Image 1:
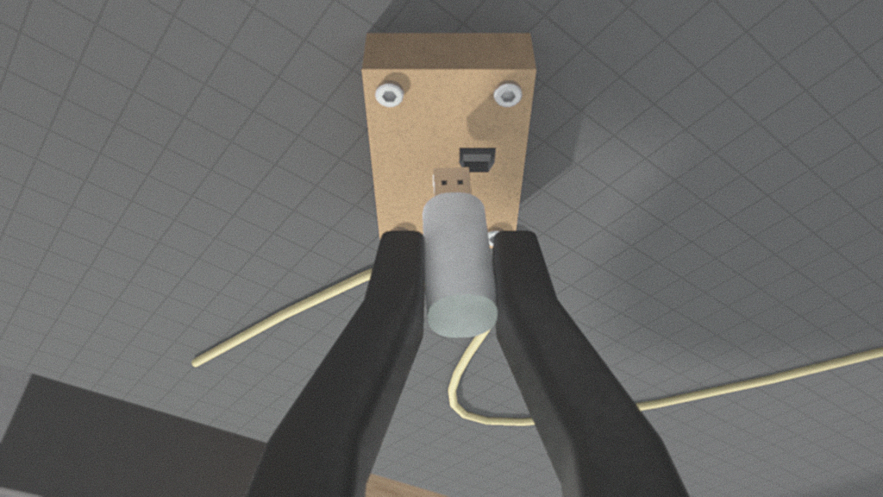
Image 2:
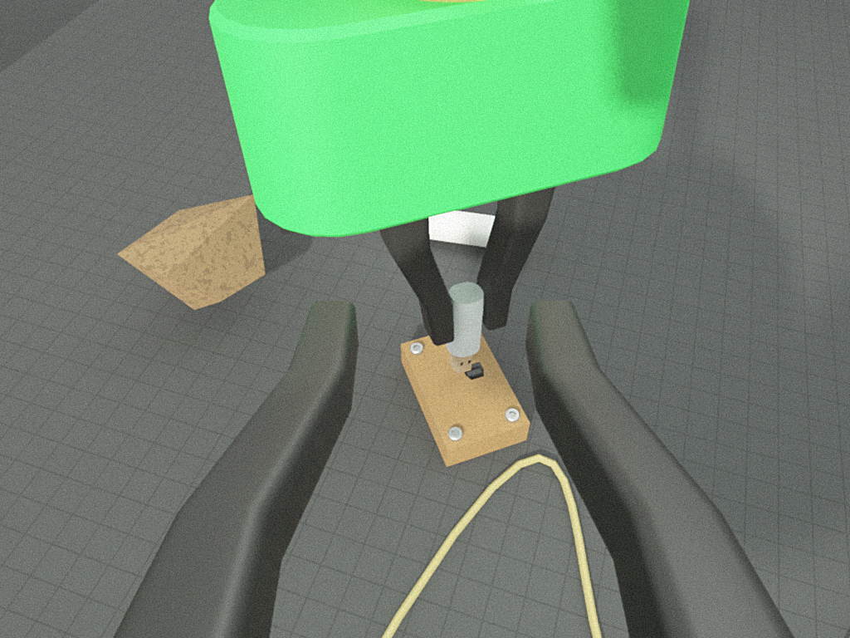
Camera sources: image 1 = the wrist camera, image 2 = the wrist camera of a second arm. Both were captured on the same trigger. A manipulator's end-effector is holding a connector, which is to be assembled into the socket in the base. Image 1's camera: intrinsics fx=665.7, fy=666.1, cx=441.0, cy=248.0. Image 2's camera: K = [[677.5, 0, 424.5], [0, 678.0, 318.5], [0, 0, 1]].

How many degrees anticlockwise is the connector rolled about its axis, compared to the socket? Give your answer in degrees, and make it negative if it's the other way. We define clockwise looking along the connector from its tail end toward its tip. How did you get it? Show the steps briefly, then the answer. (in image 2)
Across its tip, its midline runs from (452, 368) to (470, 363)
Matched to the socket, that would run from (452, 368) to (470, 363)
So it's rolled about 0°
Final answer: 0
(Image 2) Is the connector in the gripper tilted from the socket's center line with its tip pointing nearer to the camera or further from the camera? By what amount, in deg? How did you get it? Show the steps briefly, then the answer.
If it were straight, the connector would be seen about 36° from end-on
It's seen about 42° from end-on
Its tail end leans 42 - 36 = 6° further from the camera, so its tip points nearer to the camera
Final answer: Nearer, 6°
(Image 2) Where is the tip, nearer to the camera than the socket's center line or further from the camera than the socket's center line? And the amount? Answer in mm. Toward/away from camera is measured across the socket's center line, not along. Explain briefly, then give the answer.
Image 2: tip at (461, 366), socket at (474, 371)
Image 1: tip at (450, 179), socket at (477, 160)
Let g be the gap along the axis, d the offset away from image 2's camera, and s the offset to the right in image 2
s ≈ -5.6 mm
In image 2 it looks 1.6 mm out along the axis: 0.58 g + 0.81 d + 0.01 s = 1.6
In image 1 it looks 4.1 mm out along the axis: 0.67 g - 0.64 d + 0.39 s = 4.1
Solving: g = 6.7 mm, d = -2.8 mm
Final answer: Nearer, 2.8 mm
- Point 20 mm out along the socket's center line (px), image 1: (480, 222)
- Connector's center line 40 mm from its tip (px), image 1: (462, 311)
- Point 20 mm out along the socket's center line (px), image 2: (477, 342)
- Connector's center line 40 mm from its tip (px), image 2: (466, 295)
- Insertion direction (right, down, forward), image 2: [0.00, 0.64, 0.77]
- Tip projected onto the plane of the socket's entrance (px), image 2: (460, 375)
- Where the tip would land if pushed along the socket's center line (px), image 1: (450, 160)
